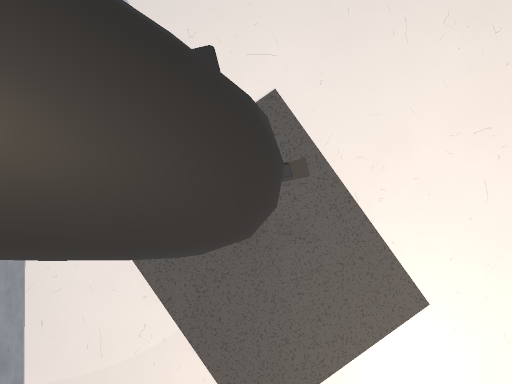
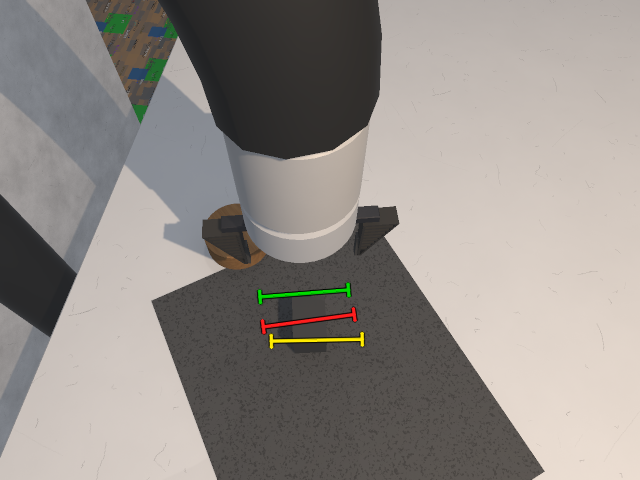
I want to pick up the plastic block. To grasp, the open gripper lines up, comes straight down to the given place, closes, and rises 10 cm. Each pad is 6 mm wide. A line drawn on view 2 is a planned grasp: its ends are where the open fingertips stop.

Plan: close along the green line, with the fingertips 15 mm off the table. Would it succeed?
No

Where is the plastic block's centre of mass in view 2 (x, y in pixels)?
[309, 324]
